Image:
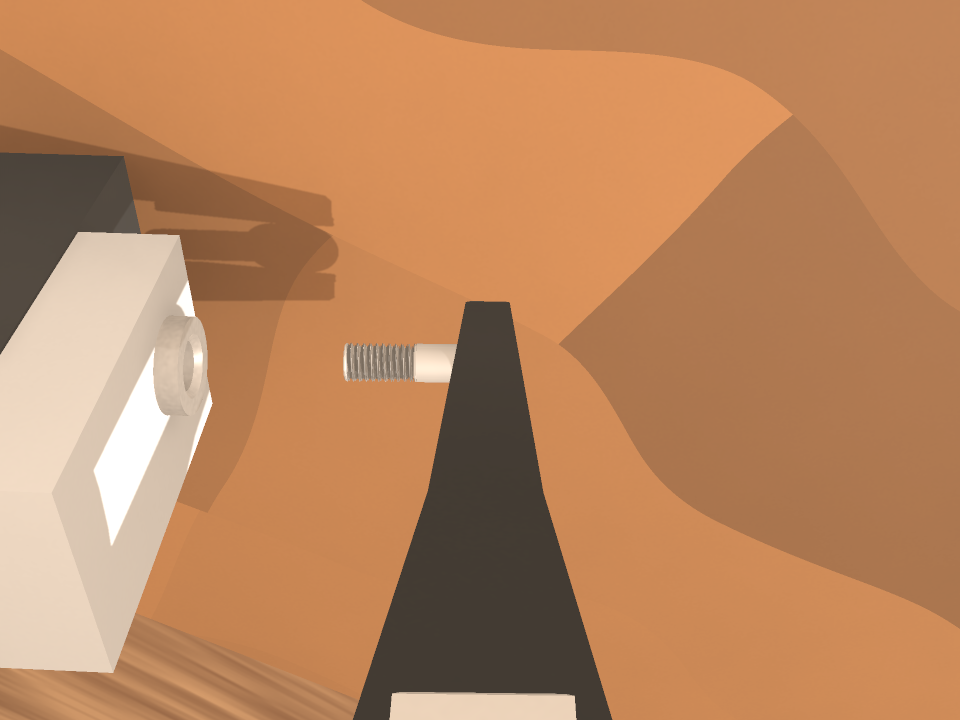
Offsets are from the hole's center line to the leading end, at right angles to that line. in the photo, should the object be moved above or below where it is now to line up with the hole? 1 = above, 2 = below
2
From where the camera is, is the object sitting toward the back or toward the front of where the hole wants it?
back
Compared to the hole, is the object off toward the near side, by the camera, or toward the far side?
Toward the far side, 8.2 mm.
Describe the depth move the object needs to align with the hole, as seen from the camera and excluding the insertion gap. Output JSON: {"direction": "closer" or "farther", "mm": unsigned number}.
{"direction": "closer", "mm": 8.2}
